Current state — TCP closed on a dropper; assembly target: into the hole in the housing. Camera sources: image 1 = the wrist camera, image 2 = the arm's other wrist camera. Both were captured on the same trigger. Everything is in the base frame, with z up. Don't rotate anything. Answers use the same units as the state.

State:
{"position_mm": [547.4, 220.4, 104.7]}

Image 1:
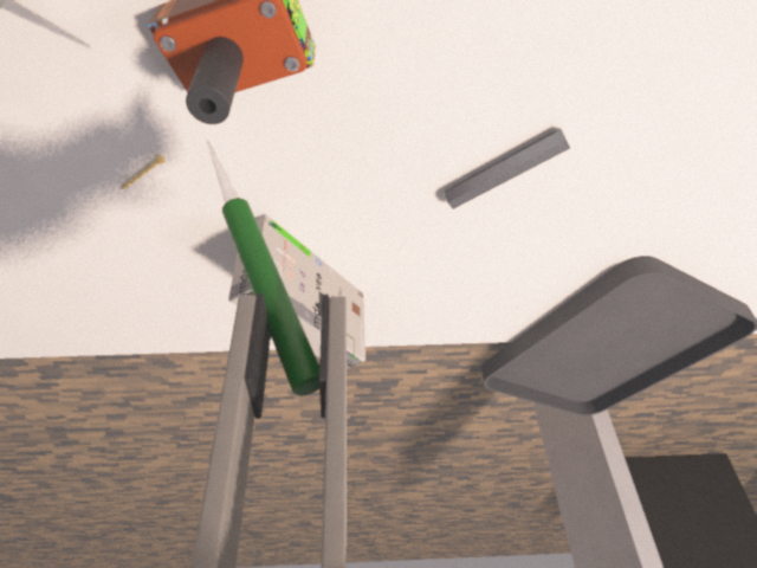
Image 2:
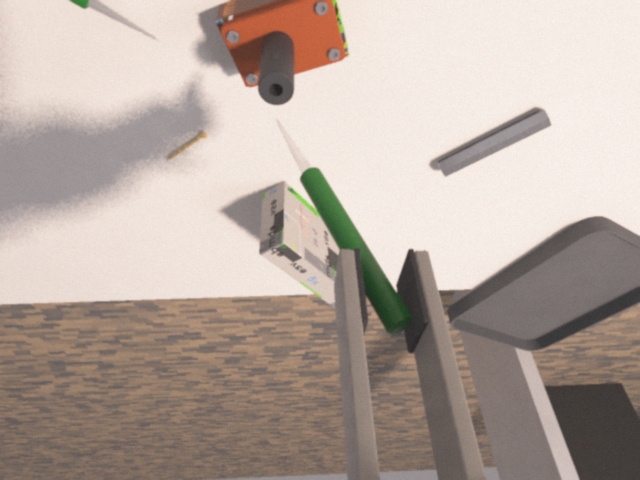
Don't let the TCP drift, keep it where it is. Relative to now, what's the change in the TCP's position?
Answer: [0.0, 0.0, 0.0]
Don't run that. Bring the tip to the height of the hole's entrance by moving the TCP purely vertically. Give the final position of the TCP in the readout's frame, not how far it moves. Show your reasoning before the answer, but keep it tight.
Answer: Now at [547.4, 220.4, 104.7]
Move by [0.0, 0.0, -10.3]
x: 547.4 + 0.0 = 547.4
y: 220.4 + 0.0 = 220.4
z: 104.7 - 10.3 = 94.4
Answer: [547.4, 220.4, 94.4]
